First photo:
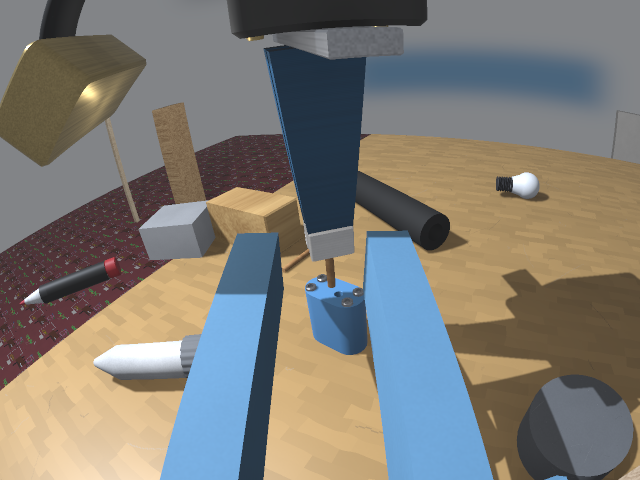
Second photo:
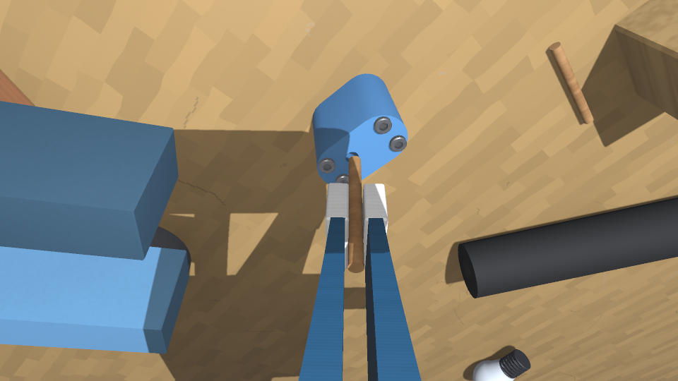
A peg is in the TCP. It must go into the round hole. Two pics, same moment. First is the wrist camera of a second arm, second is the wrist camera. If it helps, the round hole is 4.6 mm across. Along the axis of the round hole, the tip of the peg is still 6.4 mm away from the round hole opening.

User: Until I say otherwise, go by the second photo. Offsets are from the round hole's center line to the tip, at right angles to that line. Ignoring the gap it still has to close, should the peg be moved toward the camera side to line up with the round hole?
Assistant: No
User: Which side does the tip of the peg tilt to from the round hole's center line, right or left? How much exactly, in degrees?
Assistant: 7 deg right
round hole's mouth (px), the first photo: (338, 293)
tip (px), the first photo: (331, 285)
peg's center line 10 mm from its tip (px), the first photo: (330, 270)
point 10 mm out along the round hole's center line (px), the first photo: (336, 278)
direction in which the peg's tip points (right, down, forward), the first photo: [0.09, 0.81, 0.59]
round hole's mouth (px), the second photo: (352, 157)
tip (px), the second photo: (354, 160)
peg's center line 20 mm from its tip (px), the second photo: (355, 199)
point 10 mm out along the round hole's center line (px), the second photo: (356, 174)
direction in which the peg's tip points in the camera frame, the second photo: [0.02, -0.65, 0.76]
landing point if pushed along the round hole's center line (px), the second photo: (352, 150)
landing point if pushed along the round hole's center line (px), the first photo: (332, 295)
